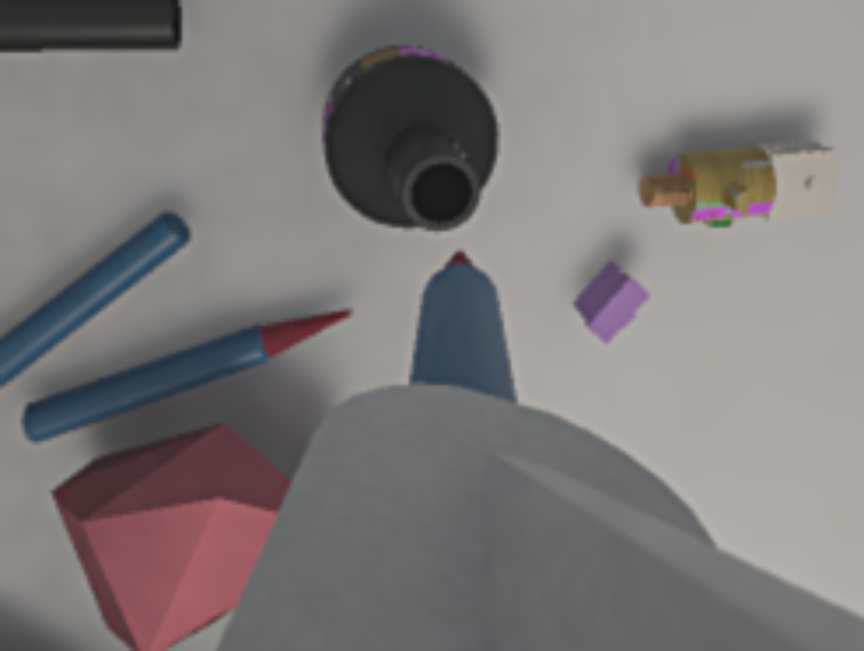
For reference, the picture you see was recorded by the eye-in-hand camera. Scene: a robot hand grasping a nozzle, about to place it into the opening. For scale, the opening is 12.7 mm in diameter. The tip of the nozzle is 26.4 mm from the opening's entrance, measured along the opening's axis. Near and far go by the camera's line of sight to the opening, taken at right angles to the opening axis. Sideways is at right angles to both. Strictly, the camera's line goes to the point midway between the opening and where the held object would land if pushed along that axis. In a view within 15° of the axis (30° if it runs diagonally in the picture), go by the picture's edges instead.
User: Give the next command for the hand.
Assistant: Swing the nozzle's back end 6° to the right and 13° away from the viewer, pivoting on its tip. Shift the nozzle 2.5 mm to the right. Then guide it straight in.
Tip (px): [459, 255]
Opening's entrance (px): [441, 193]
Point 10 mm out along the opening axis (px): [451, 210]
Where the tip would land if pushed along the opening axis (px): [432, 203]
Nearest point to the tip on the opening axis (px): [469, 243]
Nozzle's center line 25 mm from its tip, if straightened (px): [496, 328]
